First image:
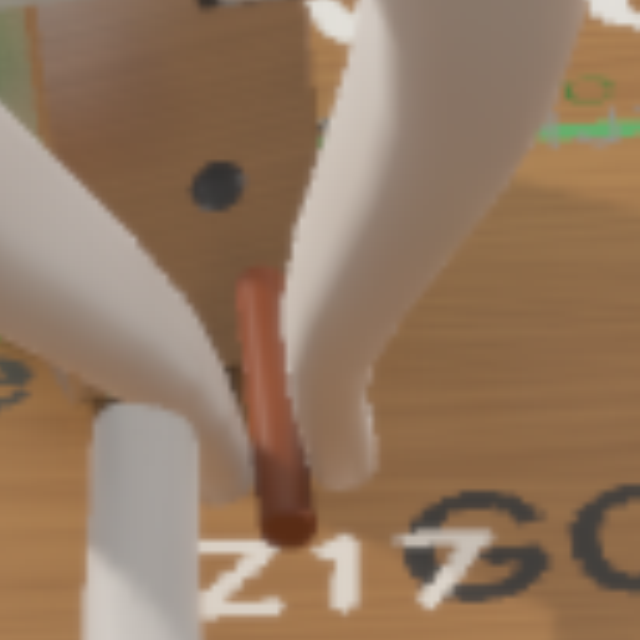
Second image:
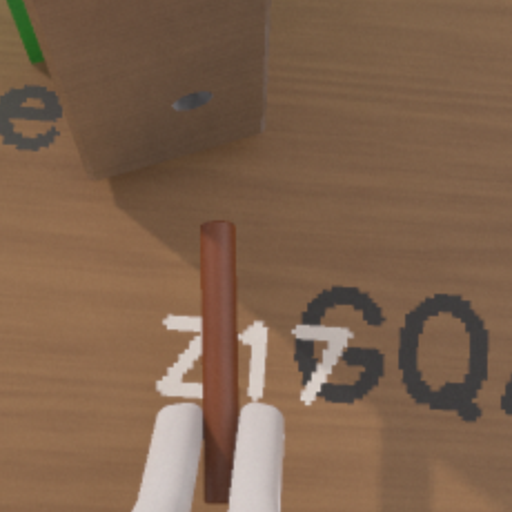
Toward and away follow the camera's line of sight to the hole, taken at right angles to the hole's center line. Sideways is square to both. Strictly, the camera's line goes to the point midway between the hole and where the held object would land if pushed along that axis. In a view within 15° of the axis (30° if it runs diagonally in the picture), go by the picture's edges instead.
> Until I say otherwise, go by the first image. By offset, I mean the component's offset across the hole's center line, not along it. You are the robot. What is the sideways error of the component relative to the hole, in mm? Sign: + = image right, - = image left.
-2 mm

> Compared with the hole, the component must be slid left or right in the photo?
Right

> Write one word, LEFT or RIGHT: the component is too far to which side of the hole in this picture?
LEFT

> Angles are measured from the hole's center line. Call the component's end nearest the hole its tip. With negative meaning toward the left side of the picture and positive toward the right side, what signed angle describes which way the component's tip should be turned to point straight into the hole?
-16°

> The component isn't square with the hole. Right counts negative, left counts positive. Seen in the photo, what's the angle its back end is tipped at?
16°

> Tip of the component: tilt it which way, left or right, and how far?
16° to the left
